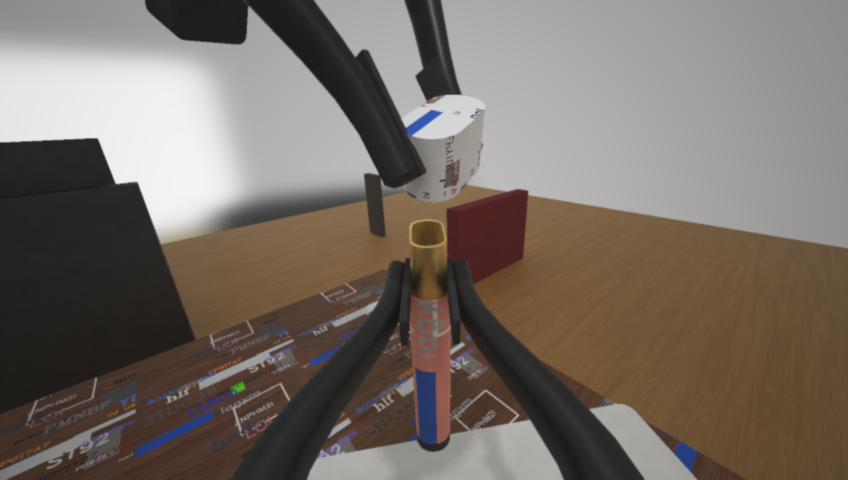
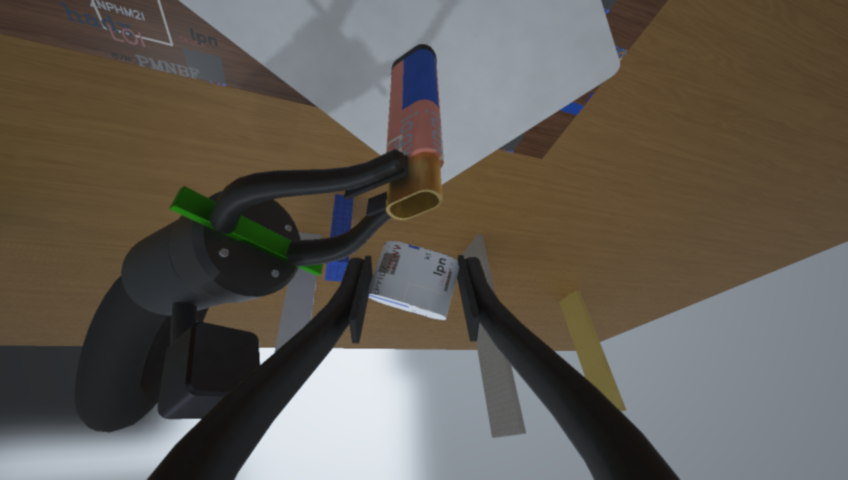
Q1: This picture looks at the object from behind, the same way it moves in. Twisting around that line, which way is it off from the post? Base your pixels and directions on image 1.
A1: Clockwise.
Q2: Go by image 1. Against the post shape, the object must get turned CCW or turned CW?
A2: CCW
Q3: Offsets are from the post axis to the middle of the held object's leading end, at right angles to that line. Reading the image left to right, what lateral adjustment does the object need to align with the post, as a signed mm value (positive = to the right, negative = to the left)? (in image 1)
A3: -6.1 mm
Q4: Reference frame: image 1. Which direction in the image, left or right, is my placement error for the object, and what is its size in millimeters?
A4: Right, 6.1 mm
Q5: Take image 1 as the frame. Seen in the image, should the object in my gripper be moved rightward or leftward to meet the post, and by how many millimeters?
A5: Leftward, 6.1 mm
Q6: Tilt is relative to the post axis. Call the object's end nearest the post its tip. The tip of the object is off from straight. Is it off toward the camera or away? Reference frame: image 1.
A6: away
